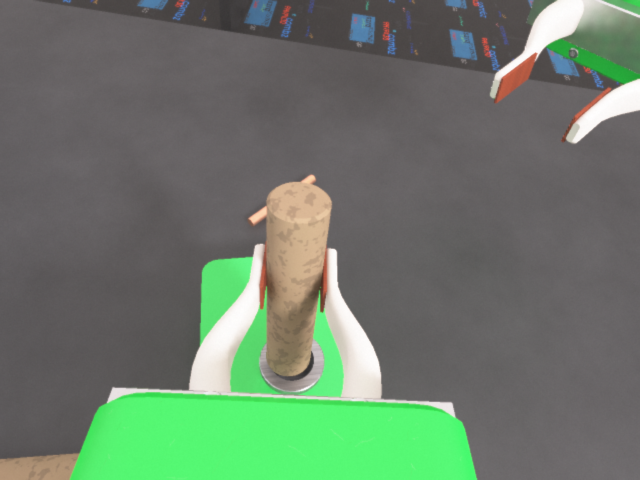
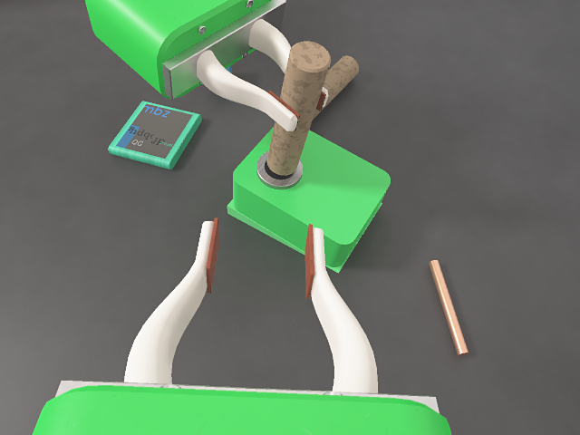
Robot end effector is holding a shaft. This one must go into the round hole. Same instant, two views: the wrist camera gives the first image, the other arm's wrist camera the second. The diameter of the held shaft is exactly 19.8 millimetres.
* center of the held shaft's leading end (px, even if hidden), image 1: x=288, y=357
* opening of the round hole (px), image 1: x=292, y=359
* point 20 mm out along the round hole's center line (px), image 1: x=294, y=338
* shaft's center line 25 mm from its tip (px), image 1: x=290, y=324
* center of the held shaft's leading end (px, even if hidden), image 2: x=282, y=163
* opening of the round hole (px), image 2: x=279, y=166
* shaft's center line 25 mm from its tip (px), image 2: x=288, y=139
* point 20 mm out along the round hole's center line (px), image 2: x=282, y=146
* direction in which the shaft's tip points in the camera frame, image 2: [-0.16, 0.45, 0.88]
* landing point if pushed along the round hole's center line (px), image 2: x=281, y=165
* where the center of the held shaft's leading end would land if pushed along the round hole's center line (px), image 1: x=288, y=359
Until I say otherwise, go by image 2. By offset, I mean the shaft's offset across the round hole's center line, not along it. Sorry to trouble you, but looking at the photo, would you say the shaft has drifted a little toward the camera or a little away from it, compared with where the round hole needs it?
away
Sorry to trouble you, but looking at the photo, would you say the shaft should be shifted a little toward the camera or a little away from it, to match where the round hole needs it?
toward
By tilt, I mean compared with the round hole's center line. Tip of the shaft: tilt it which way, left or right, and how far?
3.9° to the right
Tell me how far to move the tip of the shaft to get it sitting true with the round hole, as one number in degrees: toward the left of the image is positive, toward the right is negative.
-3.9°
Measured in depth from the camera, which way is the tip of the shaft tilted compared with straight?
Away from the camera
